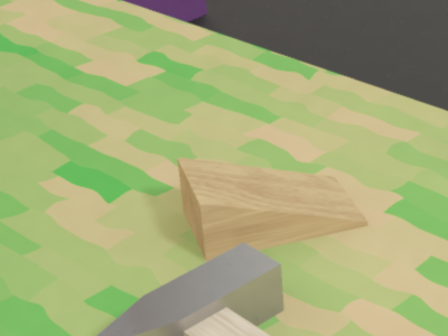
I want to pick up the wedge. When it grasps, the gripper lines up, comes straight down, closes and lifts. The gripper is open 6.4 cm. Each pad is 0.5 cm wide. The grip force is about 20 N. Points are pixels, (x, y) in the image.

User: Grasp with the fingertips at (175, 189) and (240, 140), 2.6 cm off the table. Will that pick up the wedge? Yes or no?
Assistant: No
